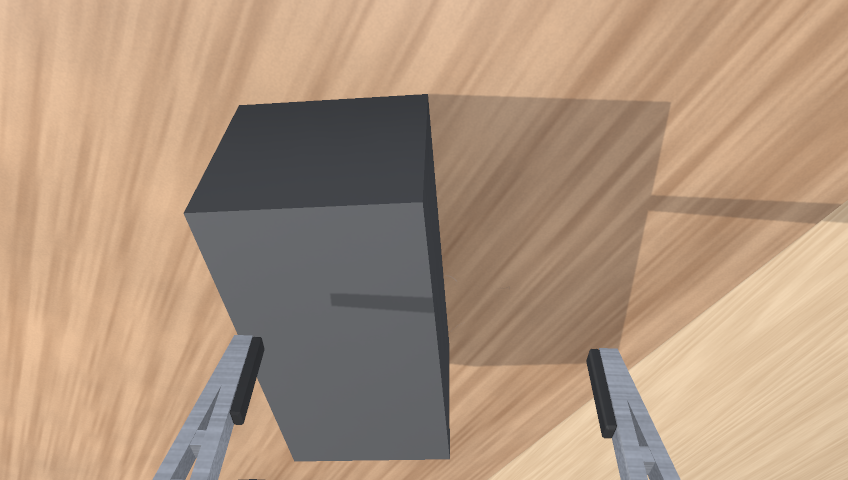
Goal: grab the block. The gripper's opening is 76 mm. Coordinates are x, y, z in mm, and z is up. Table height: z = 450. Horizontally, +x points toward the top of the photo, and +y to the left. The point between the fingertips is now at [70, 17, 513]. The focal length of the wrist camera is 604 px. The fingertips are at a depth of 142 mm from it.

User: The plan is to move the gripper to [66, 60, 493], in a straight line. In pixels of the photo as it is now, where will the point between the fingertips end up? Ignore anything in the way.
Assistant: [266, 291]

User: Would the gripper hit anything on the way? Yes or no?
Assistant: Yes

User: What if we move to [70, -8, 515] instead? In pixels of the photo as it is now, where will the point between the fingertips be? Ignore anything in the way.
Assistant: [533, 357]

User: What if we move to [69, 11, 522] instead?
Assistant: [449, 381]

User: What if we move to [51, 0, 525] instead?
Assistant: [496, 439]

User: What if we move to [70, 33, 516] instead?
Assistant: [358, 355]

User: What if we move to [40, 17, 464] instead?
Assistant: [429, 283]

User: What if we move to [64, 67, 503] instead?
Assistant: [232, 323]

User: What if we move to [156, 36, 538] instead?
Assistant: [250, 30]

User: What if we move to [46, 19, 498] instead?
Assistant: [419, 358]
